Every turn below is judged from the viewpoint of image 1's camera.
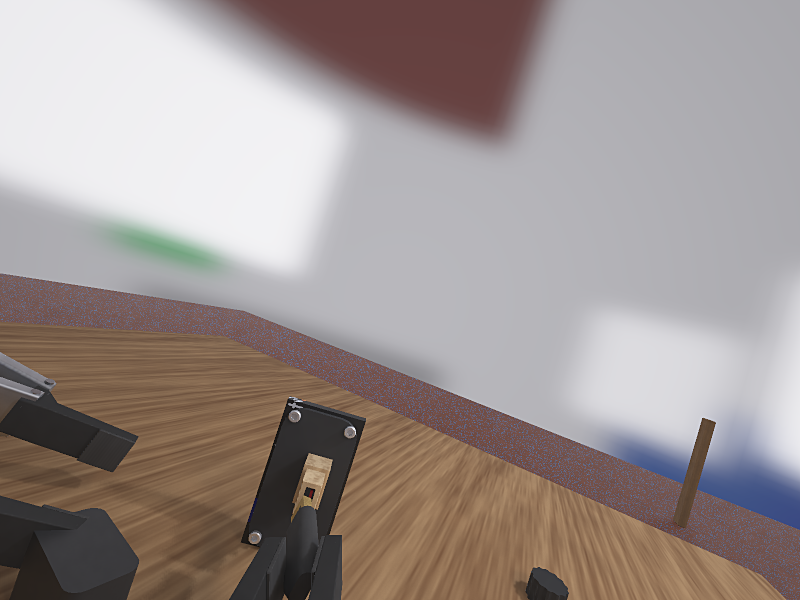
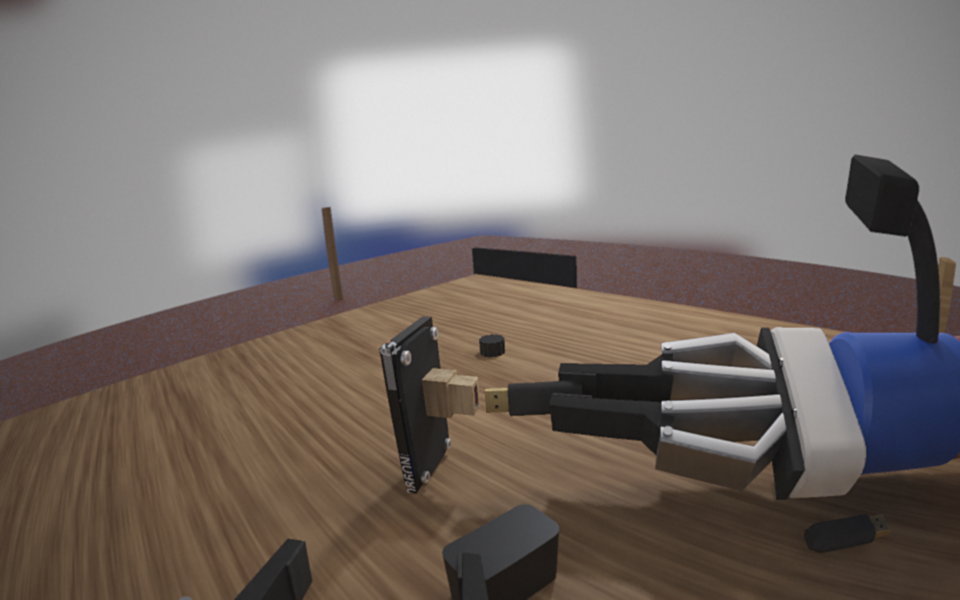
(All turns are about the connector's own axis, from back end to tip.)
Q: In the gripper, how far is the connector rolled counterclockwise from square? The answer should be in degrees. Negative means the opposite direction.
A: -31
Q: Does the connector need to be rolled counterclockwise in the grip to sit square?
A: Yes
